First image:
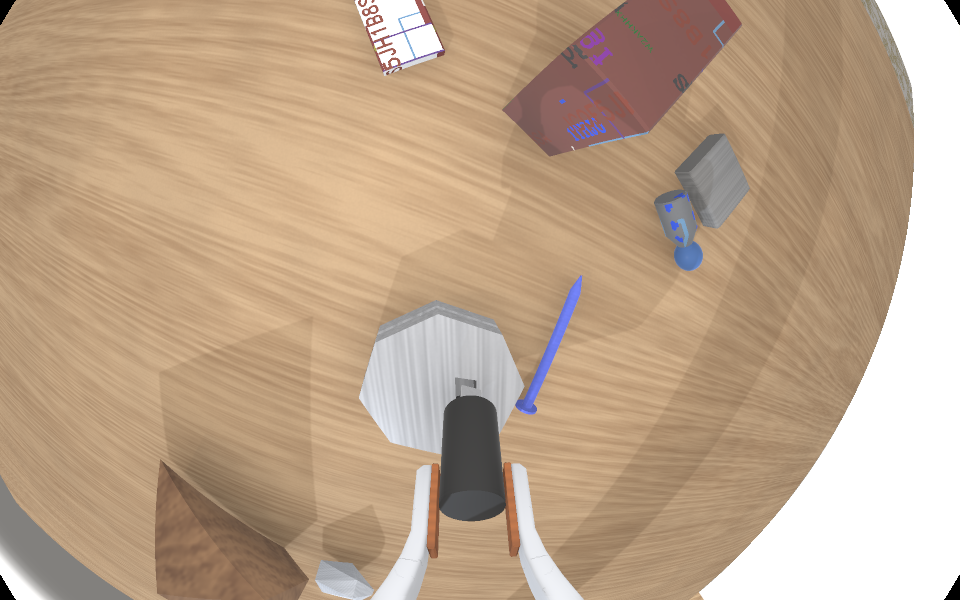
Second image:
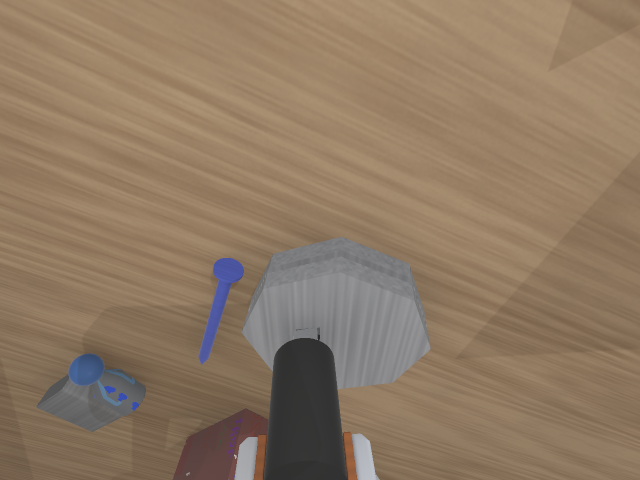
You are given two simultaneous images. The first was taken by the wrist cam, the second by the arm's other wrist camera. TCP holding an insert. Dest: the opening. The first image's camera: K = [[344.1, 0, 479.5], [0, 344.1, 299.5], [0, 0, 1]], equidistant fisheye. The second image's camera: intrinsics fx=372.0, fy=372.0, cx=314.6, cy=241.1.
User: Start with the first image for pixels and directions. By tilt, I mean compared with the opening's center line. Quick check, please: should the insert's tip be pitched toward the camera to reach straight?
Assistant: No
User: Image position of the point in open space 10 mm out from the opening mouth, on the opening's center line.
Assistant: (470,410)
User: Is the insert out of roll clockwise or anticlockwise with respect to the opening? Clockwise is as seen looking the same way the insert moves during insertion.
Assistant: clockwise
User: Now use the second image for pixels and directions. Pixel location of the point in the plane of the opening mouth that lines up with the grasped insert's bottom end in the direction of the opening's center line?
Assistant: (304,336)
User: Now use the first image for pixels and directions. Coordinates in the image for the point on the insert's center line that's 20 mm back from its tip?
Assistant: (471,448)
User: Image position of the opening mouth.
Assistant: (466,391)
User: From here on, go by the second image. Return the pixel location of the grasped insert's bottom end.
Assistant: (303,340)
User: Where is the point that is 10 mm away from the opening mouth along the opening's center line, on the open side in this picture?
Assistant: (303,371)
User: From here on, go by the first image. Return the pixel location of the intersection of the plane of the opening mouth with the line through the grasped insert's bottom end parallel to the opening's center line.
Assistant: (469,394)
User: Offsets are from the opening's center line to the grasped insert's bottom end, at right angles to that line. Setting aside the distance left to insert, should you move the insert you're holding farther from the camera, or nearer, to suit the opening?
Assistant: Nearer
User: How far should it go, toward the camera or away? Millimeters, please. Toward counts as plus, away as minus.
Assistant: +1.3 mm
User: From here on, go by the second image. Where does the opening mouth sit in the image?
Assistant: (308,338)
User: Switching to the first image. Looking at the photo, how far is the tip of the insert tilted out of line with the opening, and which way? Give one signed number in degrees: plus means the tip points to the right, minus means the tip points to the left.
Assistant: 9°
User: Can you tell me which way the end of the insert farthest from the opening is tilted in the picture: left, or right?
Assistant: Left
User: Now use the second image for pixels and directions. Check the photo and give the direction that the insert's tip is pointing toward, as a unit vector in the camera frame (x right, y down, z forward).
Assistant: [-0.04, -0.47, 0.88]
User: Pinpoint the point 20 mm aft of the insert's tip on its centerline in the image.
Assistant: (304,404)
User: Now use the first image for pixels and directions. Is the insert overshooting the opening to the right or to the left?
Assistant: right
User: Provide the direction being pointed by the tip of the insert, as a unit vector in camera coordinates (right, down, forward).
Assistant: [-0.04, -0.47, 0.88]
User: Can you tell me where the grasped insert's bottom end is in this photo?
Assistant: (469,396)
